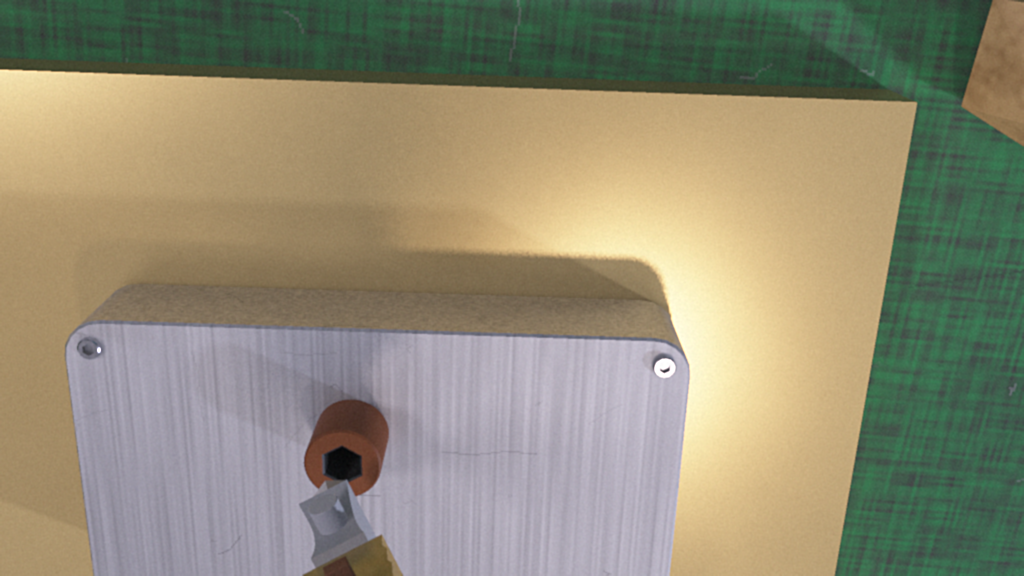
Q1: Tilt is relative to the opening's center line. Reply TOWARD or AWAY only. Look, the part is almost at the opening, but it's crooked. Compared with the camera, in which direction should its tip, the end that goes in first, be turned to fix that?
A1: TOWARD

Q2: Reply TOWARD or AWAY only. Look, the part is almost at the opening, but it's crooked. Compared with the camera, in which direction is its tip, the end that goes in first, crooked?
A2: AWAY

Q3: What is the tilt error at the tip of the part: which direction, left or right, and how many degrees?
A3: Left, 16°

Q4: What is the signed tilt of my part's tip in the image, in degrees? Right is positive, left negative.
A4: -16°

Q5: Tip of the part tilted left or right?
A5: Left

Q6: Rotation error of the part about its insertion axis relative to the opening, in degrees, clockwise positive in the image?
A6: -23

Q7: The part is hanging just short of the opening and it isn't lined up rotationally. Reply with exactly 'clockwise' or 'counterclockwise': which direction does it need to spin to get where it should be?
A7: clockwise

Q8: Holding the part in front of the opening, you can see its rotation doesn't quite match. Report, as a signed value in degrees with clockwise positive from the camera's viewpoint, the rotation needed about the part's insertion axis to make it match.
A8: +23 degrees
